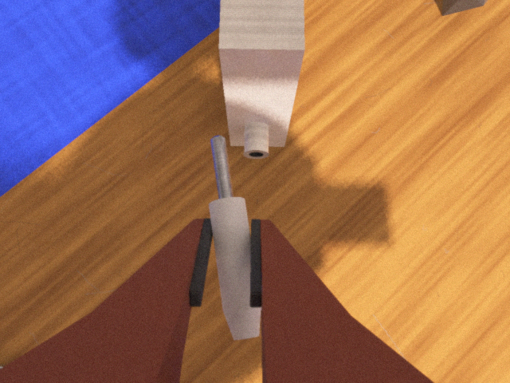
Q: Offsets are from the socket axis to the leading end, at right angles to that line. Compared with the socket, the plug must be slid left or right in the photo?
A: Right
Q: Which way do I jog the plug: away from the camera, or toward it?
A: away
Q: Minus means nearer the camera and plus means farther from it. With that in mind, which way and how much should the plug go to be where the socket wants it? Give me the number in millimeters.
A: +16.5 mm
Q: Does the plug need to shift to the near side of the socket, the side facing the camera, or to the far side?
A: far
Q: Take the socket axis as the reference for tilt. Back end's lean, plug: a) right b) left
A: a
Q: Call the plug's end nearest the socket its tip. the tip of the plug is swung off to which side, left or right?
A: left
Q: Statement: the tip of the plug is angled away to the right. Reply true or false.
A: false
